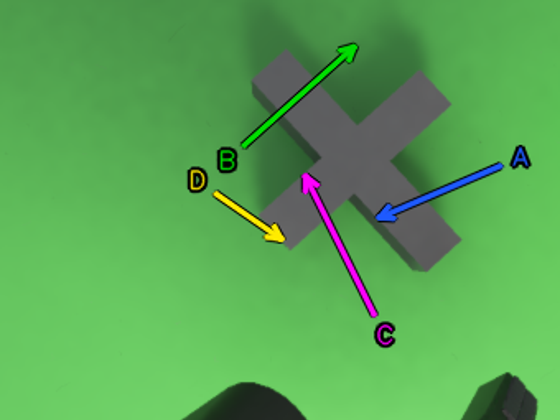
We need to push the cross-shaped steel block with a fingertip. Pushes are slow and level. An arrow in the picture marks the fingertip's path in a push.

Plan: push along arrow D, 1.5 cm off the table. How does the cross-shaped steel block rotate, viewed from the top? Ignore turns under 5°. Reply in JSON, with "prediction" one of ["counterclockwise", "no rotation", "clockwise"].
{"prediction": "counterclockwise"}

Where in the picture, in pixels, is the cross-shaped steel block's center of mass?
(351, 163)

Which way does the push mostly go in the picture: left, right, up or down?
right

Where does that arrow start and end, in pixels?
From (216, 193) to (281, 239)
